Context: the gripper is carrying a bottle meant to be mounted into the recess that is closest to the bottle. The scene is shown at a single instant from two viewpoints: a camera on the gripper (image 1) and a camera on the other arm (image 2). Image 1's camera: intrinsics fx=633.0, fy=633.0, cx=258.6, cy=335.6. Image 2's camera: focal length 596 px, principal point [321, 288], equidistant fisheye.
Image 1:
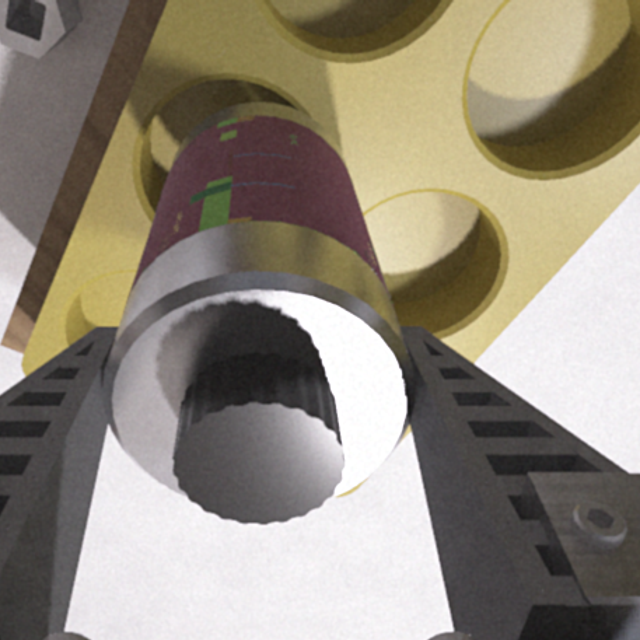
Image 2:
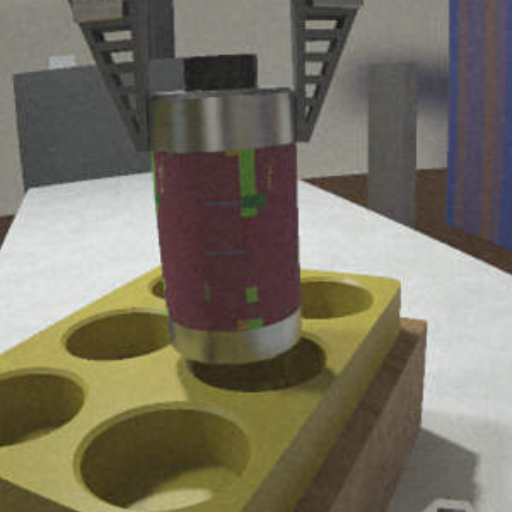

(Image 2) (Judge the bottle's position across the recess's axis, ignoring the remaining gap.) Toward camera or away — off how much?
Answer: 2.3 mm away from the camera.
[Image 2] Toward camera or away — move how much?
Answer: 2.3 mm toward the camera.
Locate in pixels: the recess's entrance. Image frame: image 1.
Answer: [230, 176]
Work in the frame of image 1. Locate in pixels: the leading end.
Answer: [259, 193]
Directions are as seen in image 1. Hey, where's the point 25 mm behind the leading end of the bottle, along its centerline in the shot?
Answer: [259, 230]
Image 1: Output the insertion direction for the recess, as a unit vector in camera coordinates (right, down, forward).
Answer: [0.00, -0.57, 0.82]
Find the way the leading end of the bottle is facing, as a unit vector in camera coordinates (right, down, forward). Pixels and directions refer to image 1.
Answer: [0.00, -0.57, 0.82]
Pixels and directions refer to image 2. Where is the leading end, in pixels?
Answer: [236, 337]
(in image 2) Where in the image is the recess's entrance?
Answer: [259, 355]
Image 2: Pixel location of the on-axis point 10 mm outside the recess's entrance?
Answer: [257, 332]
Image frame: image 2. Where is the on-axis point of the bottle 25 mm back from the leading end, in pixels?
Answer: [231, 278]
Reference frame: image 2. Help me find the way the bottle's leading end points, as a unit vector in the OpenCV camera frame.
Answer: [0.02, 0.94, 0.35]
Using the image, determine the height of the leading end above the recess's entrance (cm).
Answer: 0.75
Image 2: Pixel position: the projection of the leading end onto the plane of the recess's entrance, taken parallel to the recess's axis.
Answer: [237, 354]
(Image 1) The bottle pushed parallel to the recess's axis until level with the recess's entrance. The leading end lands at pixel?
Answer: [259, 183]
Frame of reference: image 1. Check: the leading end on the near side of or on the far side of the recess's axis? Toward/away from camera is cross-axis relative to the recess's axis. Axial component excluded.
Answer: Far side
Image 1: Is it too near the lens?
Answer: No
